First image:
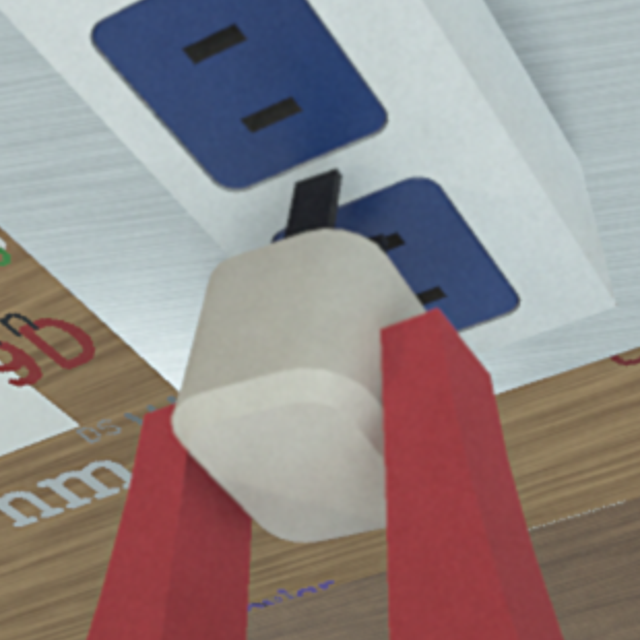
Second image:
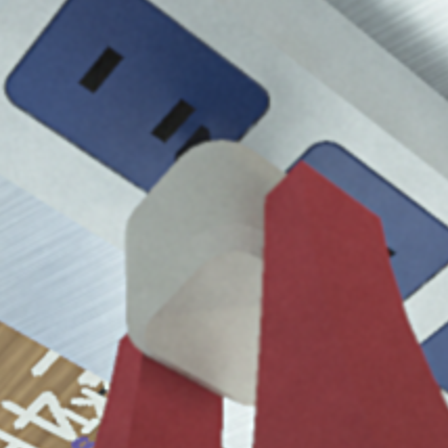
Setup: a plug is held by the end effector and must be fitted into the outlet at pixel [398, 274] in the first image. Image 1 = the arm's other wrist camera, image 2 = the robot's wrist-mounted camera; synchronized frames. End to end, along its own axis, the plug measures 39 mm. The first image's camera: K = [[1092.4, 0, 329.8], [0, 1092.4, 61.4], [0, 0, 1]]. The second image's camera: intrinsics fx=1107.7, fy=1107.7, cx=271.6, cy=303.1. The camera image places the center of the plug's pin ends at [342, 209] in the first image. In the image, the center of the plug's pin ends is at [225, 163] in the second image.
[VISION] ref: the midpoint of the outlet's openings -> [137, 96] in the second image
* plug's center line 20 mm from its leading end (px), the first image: [325, 329]
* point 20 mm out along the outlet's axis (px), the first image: [406, 395]
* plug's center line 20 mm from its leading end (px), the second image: [236, 241]
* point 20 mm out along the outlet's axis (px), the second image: [123, 172]
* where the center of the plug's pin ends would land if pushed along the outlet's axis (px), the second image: [225, 158]
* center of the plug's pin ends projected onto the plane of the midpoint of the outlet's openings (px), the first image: [342, 202]
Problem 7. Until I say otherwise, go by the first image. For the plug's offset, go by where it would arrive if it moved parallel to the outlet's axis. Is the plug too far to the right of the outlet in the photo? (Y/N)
N
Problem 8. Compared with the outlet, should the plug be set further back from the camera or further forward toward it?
Further back
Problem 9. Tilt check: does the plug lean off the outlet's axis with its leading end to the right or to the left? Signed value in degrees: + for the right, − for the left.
6
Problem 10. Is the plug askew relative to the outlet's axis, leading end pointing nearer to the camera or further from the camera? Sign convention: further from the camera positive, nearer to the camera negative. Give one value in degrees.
1
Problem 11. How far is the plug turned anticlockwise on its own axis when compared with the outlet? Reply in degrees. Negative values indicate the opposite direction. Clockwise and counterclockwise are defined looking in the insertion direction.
-1
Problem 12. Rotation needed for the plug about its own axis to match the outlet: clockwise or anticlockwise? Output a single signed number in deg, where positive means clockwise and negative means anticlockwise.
-1
